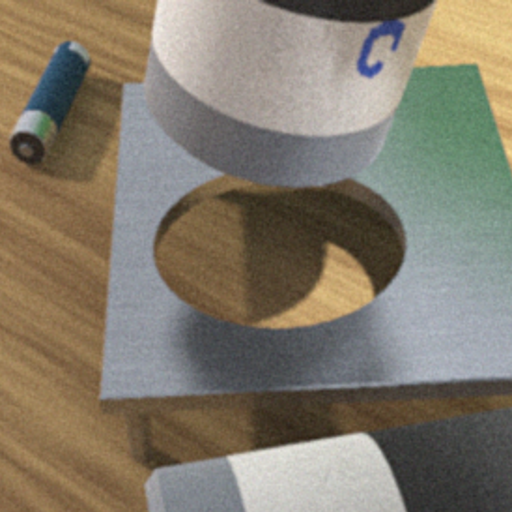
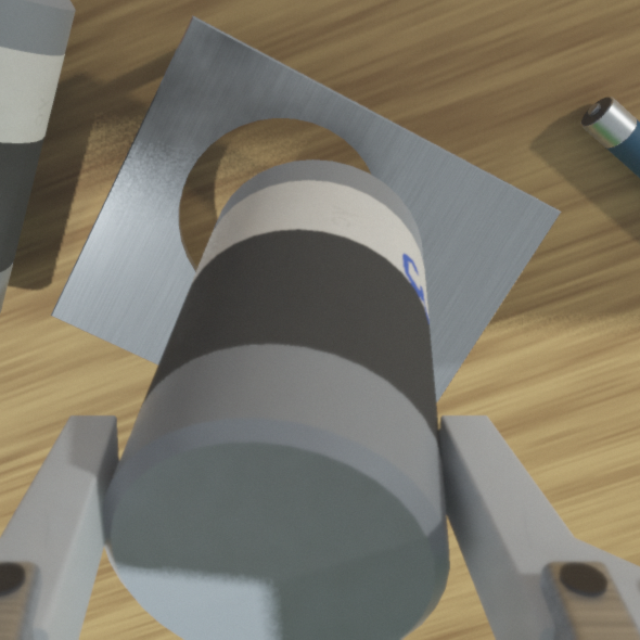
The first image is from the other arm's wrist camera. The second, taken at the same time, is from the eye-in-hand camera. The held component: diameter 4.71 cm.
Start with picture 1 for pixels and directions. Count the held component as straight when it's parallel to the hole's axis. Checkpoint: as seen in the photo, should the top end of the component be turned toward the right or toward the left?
left
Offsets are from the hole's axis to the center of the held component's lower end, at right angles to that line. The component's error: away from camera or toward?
Away from the camera.
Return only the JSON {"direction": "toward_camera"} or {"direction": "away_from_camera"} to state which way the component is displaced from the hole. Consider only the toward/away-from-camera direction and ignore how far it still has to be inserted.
{"direction": "away_from_camera"}
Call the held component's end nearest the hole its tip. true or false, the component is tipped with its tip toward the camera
false
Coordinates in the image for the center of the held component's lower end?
x=263, y=114
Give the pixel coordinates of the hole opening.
x=278, y=240
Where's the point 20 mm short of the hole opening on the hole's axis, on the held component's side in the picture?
x=277, y=157
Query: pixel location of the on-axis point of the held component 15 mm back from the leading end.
x=282, y=44
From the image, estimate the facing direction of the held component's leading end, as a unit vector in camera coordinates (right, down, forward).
[-0.19, 0.61, 0.77]
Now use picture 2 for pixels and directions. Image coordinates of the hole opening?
x=279, y=219
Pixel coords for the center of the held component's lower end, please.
x=316, y=253
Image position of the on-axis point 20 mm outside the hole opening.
x=282, y=241
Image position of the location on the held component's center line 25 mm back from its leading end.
x=306, y=313
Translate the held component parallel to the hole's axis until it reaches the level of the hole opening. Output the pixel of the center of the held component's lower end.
x=308, y=224
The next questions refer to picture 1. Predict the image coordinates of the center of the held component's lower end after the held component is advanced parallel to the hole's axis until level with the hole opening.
x=266, y=219
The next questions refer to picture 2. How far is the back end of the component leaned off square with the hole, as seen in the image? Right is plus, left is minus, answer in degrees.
-11°
